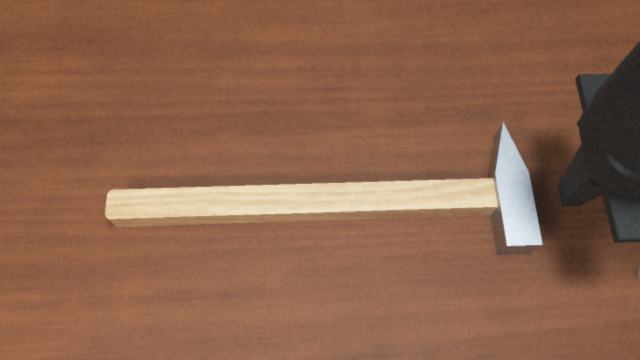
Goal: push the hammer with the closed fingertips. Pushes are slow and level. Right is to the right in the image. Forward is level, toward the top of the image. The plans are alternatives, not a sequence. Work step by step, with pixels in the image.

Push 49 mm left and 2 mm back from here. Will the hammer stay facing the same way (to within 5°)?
Center of mass: (476, 199)
Path: (567, 196) to (490, 198)
The line of the push goes through the center of mass.
That leaves almost no lever to turn it.
Answer: Yes

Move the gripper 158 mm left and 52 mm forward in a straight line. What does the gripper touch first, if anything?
Path of the gripper's tip: (567, 196) to (317, 121)
Height above the table: 12 mm to 12 mm
After 19 mm, a finger hits the hammer at (530, 182).
Answer: The hammer

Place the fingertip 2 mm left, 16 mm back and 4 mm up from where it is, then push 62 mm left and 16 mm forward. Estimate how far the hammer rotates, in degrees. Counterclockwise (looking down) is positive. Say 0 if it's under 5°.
Center of mass: (476, 199)
Path: (570, 218) to (467, 193)
The line of the push goes through the center of mass.
That leaves almost no lever to turn it.
Answer: 0

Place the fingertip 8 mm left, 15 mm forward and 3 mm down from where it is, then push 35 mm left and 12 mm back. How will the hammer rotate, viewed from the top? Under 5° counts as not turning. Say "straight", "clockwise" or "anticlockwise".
Center of mass: (476, 199)
Path: (549, 176) to (497, 192)
The line of the push goes through the center of mass.
That leaves almost no lever to turn it.
Answer: straight

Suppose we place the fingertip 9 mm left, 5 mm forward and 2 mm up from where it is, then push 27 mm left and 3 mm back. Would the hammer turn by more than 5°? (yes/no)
Center of mass: (476, 199)
Path: (554, 187) to (511, 192)
Looking along the push, its line passes 1 mm right of the center of mass.
That leaves almost no lever to turn it.
Answer: no

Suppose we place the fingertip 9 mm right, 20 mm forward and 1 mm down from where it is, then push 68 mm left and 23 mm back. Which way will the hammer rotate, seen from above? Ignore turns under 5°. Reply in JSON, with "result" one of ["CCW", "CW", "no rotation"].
Center of mass: (476, 199)
Path: (575, 168) to (473, 201)
Looking along the push, its line passes 1 mm left of the center of mass.
That leaves almost no lever to turn it.
Answer: {"result": "no rotation"}
